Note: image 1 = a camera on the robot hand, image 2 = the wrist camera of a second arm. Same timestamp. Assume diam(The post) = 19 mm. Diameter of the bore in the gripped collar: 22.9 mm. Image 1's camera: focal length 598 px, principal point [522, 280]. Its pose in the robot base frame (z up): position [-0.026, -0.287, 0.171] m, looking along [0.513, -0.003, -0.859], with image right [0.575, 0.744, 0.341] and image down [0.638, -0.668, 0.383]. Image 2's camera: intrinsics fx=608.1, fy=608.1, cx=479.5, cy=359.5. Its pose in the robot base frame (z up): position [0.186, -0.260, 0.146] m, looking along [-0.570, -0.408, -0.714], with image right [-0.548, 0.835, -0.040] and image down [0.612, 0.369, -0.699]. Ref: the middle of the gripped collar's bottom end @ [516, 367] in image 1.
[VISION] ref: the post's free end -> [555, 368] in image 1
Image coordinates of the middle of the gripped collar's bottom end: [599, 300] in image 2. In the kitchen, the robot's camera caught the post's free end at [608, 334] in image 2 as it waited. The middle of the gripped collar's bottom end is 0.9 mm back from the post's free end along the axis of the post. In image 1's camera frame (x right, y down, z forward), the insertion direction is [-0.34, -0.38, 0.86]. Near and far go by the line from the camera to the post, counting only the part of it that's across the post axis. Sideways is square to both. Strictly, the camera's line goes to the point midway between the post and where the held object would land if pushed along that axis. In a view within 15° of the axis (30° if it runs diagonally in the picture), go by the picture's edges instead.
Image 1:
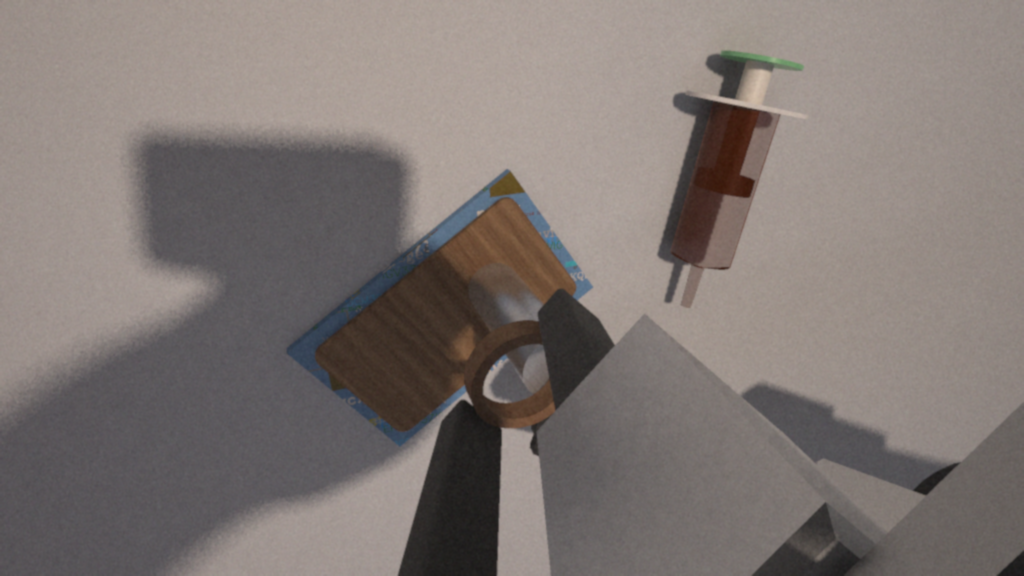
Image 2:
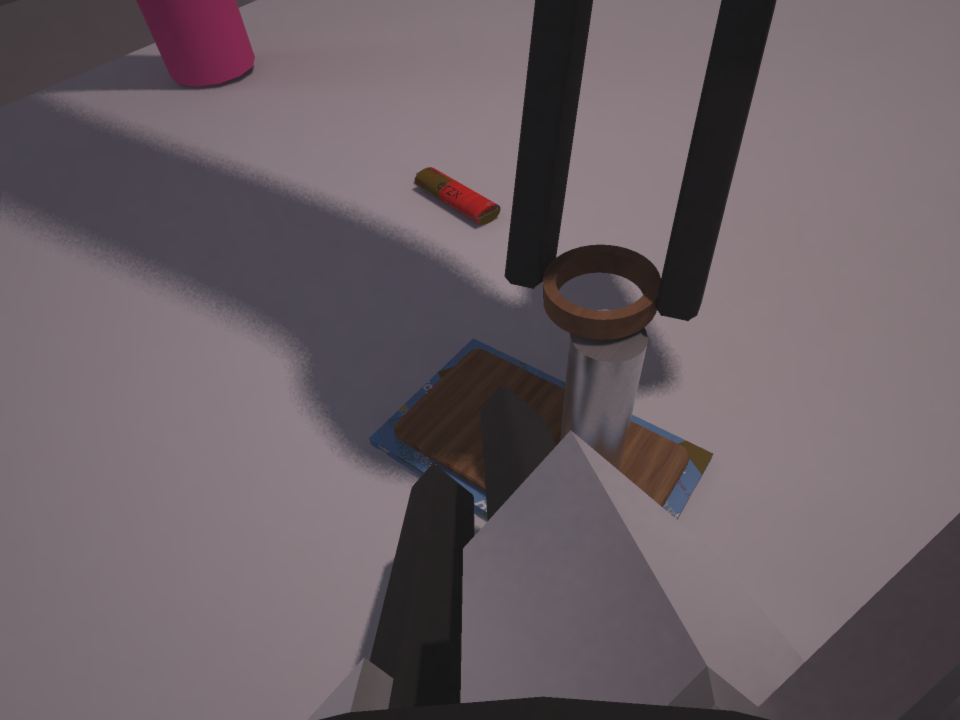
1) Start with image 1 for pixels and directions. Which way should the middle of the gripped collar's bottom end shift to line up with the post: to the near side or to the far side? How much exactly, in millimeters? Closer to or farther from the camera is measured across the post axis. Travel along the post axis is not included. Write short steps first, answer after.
Image 1: leading end at [516, 367], post at [555, 368]
Image 2: leading end at [599, 300], post at [608, 334]
Let g be the gap along the axis, d the offset away from image 1's camera, and s the offset to the right in image 1
s ≈ -8.4 mm
In image 1 it looks -6.4 mm out along the axis: 0.63 g + 0.77 d + 0.03 s = -6.4
In image 2 it looks 8.5 mm out along the axis: 0.74 g - 0.6 d - 0.31 s = 8.5
Solving: g = 0.9 mm, d = -8.7 mm
Final answer: far side, 8.7 mm
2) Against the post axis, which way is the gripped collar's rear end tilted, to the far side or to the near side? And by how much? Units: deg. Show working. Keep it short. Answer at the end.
Leading end at [516, 367]
10 mm back along its center line: [530, 389]
If it were straight, that would be at [529, 387]
The difference has a component of 1.6 px to the far side
At about 3.1 px/mm, that's 1.6 / 3.1 = 0.5 mm
Its rear end leans asin(0.5 / 10) = 3° that way, so its leading end points to the near side
Final answer: far side, 3°
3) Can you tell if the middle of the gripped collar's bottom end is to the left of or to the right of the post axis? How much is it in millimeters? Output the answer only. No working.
left, 8.4 mm
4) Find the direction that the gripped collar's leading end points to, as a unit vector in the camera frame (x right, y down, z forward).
[-0.35, -0.43, 0.83]
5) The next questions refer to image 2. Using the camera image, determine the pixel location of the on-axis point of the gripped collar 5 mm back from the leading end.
[600, 285]
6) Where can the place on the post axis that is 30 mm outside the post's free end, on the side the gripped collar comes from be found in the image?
[624, 231]
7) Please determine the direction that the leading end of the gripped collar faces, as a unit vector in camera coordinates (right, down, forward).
[0.09, 0.68, 0.73]
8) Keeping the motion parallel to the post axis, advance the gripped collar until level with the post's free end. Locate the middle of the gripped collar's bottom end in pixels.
[599, 303]
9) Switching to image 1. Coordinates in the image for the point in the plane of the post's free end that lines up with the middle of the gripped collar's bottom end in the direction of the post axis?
[515, 365]
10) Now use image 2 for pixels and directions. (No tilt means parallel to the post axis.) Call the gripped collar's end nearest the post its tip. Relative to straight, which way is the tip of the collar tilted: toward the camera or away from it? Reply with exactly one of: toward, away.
away
